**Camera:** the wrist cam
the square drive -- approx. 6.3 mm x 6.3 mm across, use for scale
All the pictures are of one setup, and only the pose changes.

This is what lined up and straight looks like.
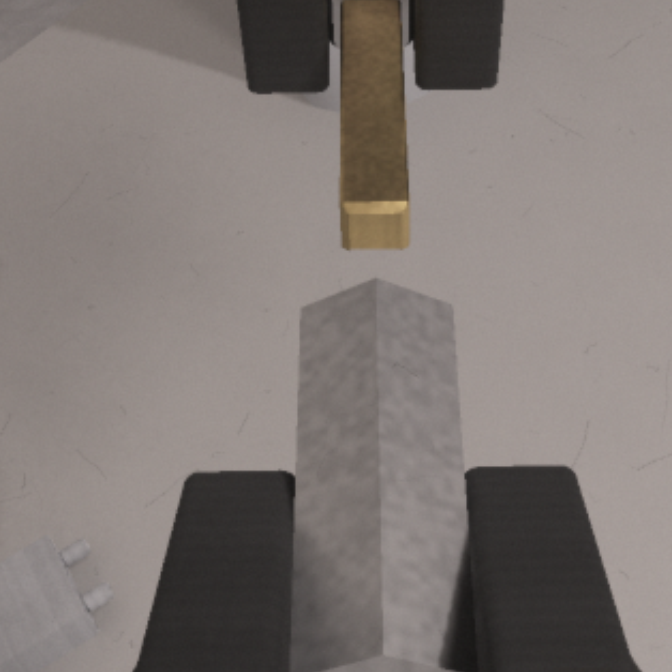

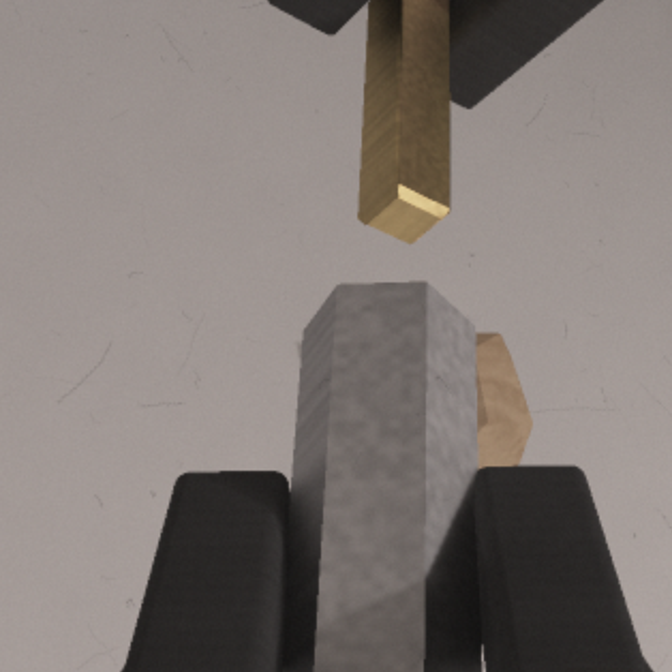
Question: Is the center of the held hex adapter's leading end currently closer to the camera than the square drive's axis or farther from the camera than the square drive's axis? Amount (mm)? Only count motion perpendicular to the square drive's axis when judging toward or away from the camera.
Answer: 0.5 mm closer
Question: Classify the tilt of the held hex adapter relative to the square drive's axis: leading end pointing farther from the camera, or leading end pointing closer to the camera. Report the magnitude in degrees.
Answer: 0°
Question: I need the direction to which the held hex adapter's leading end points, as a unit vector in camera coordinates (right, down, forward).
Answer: [0.04, -0.79, 0.61]

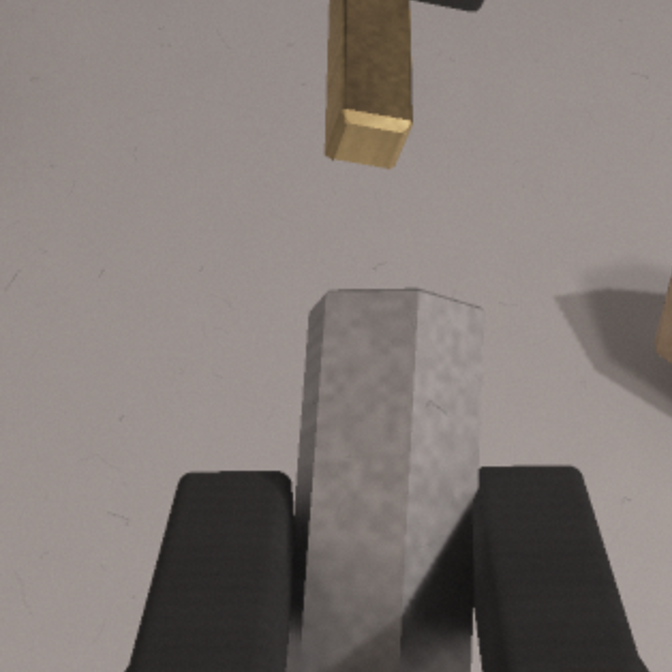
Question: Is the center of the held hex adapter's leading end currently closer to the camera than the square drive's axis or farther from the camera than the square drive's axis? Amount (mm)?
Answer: 3.1 mm farther
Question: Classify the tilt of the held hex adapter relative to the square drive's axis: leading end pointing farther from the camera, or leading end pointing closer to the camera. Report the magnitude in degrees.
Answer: 21° closer
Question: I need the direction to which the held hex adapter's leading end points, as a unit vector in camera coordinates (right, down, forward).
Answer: [0.06, -0.96, 0.27]

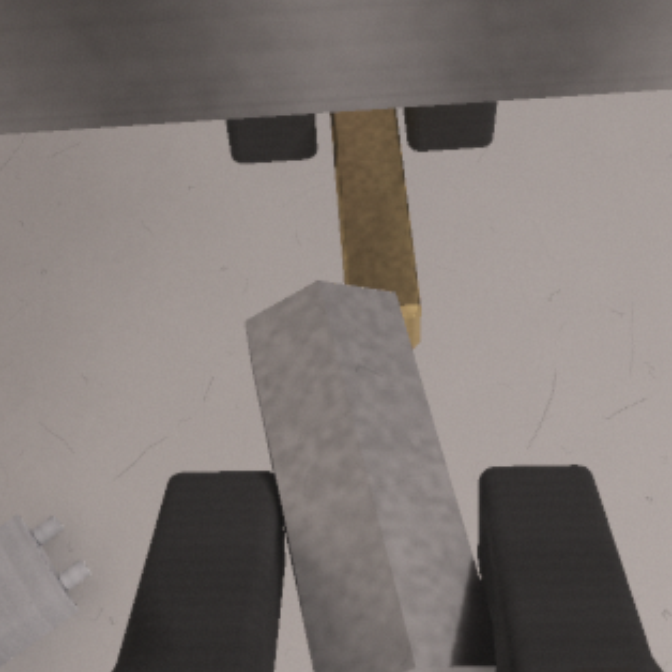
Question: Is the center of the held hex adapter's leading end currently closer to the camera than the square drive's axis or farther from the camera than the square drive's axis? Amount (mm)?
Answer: 3.3 mm closer
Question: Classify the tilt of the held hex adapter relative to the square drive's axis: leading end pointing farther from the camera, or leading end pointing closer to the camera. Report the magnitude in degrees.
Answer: 0°
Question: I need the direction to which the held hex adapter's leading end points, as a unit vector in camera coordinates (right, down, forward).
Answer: [-0.22, -0.77, 0.59]

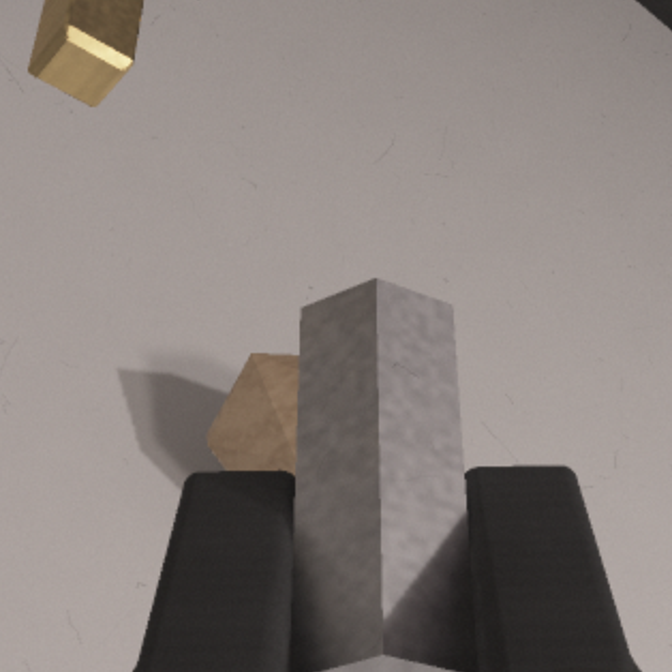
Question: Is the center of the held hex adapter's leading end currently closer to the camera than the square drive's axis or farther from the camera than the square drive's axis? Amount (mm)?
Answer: 17.1 mm farther
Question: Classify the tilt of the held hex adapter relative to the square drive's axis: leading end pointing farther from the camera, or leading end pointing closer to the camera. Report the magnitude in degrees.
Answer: 0°
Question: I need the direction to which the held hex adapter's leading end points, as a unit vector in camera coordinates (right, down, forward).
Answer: [-0.01, -0.75, 0.66]

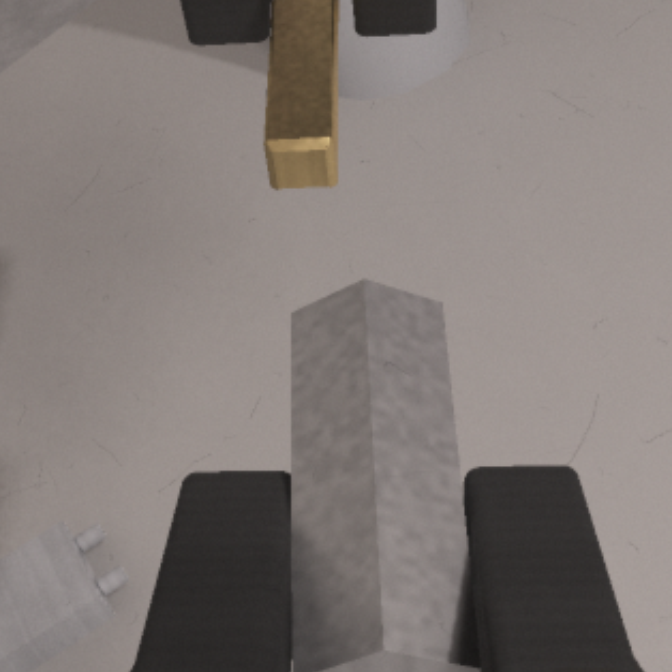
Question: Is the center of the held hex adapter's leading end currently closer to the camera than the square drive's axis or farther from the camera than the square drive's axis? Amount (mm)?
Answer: 3.4 mm farther
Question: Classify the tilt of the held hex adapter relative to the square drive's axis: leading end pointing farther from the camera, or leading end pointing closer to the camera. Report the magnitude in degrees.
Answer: 1° farther
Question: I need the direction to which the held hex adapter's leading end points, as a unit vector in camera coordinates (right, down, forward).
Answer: [-0.04, -0.74, 0.67]

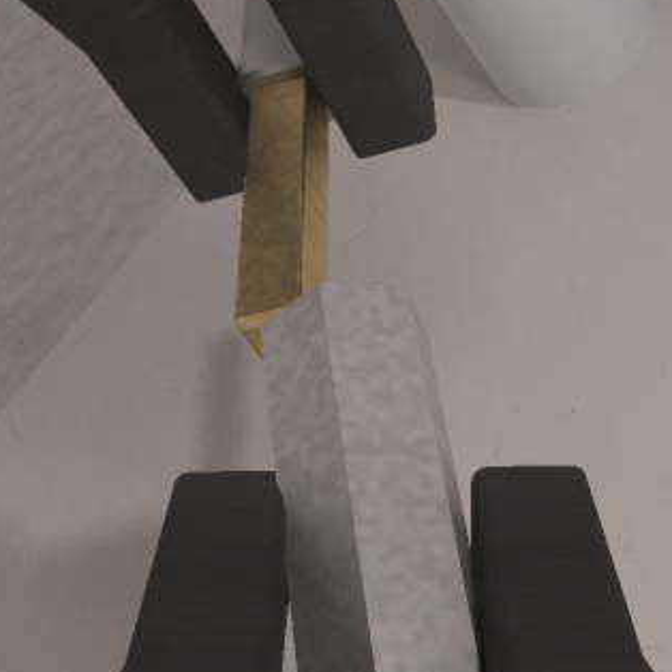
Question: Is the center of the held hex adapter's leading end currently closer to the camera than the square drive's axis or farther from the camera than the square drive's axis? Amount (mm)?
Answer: 3.6 mm closer
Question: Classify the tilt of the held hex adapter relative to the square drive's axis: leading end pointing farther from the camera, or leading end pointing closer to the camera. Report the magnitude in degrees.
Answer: 4° closer
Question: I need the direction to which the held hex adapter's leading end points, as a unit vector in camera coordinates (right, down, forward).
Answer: [-0.14, -0.79, 0.60]

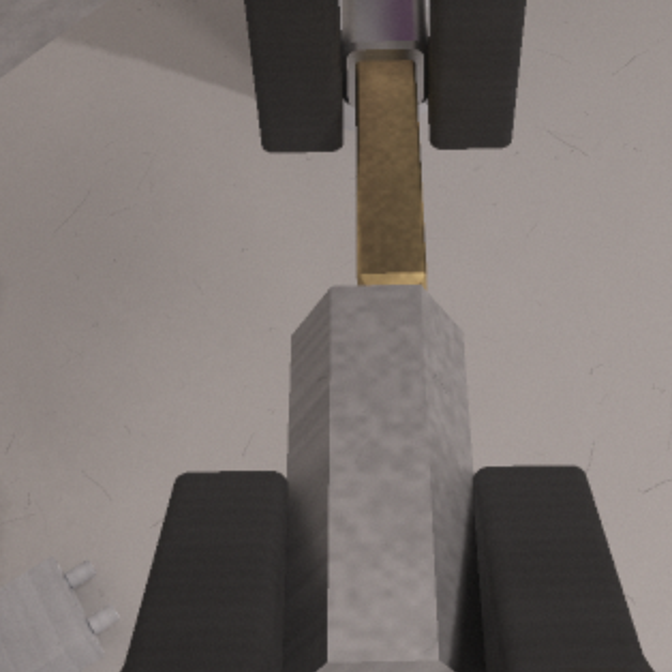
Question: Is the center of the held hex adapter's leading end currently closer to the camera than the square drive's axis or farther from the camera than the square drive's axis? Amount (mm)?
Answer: 4.1 mm closer
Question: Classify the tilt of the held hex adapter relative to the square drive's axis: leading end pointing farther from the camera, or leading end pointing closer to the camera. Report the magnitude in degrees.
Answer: 0°
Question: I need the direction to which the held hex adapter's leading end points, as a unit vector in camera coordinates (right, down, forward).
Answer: [-0.01, -0.75, 0.66]
